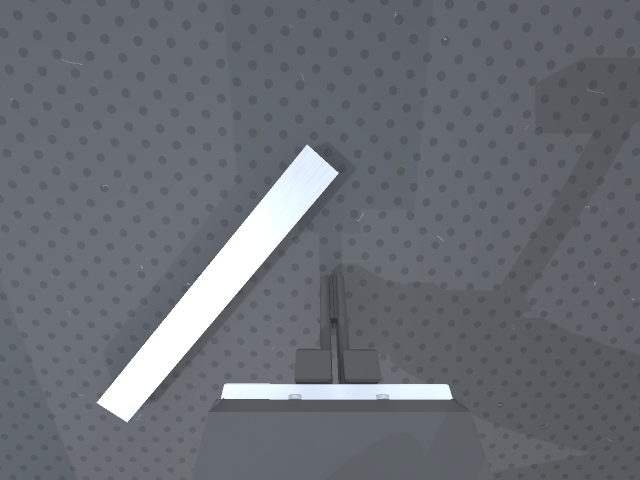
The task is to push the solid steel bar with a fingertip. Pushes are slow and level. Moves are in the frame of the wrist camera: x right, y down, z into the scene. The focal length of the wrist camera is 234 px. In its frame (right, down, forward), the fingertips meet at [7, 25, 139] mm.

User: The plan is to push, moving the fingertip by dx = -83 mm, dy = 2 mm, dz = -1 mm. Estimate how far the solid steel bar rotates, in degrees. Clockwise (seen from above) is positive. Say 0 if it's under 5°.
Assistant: -14
